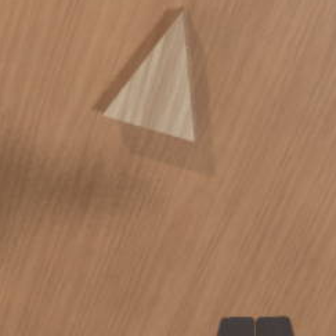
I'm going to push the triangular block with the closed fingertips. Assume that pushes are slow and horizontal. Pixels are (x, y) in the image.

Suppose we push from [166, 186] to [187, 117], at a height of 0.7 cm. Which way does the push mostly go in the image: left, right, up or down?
up

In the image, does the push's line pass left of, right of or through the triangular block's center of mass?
Right of it

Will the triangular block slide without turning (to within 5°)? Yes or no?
No
